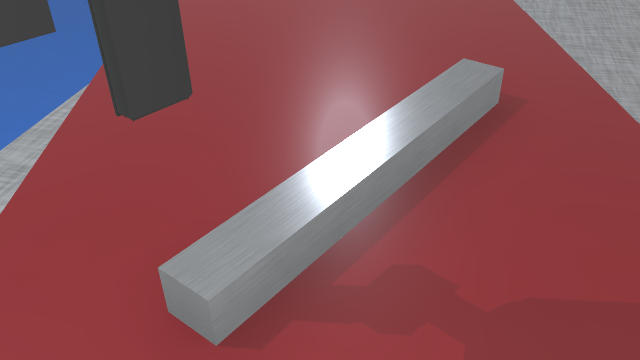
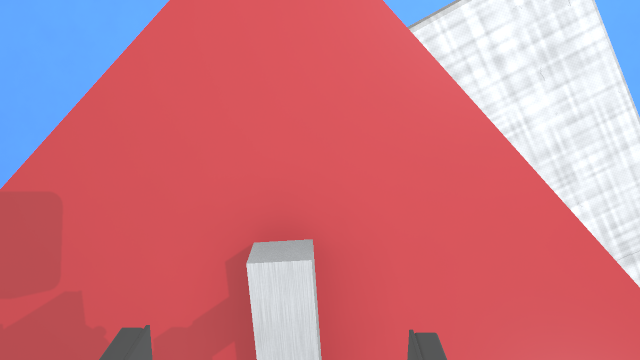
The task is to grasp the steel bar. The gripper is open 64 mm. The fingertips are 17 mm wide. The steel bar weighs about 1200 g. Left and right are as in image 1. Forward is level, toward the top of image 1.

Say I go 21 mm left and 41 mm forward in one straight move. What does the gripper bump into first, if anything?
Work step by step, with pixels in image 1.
Path of the gripper's tip: (81, 67) to (60, 17)
Height above the table: 108 mm to 108 mm
Nothing is in the way.
Answer: Nothing
